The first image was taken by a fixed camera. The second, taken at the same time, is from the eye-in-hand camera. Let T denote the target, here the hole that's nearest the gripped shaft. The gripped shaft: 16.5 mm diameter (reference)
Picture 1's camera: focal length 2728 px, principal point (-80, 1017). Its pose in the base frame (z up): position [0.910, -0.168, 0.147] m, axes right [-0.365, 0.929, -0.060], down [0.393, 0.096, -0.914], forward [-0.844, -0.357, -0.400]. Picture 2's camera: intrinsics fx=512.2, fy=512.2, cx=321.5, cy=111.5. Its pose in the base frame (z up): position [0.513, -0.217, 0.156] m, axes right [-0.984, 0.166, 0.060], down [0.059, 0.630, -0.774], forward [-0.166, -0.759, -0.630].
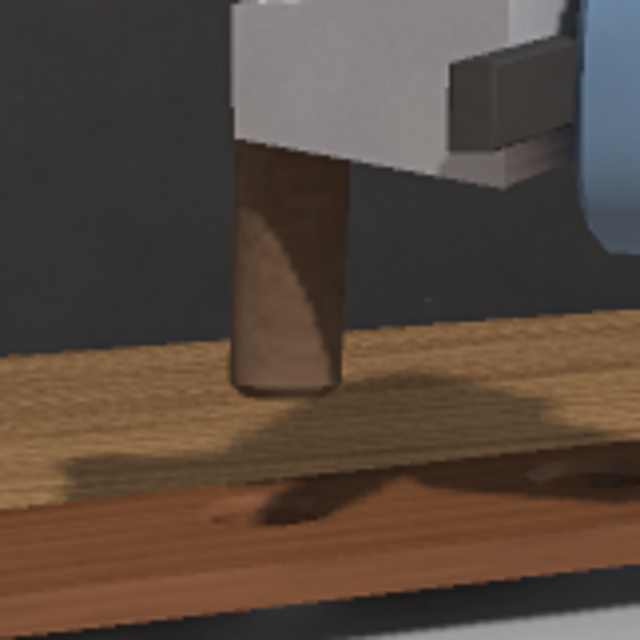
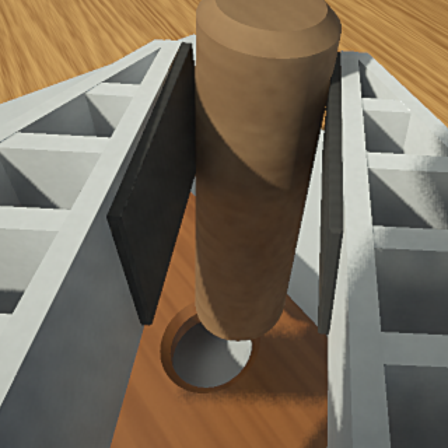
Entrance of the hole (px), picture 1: (264, 510)
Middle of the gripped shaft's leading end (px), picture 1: (284, 395)
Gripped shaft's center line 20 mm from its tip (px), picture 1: (289, 255)
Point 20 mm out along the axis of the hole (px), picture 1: (263, 374)
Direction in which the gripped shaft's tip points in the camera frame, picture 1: [0.01, 0.95, 0.33]
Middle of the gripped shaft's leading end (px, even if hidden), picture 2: (240, 303)
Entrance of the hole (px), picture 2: (210, 341)
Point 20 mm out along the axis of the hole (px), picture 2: (202, 287)
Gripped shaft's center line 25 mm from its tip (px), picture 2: (249, 219)
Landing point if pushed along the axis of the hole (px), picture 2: (243, 344)
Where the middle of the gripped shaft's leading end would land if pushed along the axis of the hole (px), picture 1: (285, 500)

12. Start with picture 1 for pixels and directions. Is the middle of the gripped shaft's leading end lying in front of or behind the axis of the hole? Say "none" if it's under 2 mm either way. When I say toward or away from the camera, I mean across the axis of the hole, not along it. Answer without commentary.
Behind

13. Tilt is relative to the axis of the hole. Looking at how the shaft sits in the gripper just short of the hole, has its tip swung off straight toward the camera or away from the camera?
Its tip has swung 5° toward the camera.

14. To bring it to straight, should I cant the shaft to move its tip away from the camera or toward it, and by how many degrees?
Tip away from the camera, 5°

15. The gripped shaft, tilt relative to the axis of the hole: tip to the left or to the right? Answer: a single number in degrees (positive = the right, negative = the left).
-2

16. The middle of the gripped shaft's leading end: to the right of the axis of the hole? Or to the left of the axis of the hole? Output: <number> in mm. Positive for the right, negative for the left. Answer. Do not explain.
3

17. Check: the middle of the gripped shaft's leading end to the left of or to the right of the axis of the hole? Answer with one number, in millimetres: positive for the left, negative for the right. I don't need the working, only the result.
-3
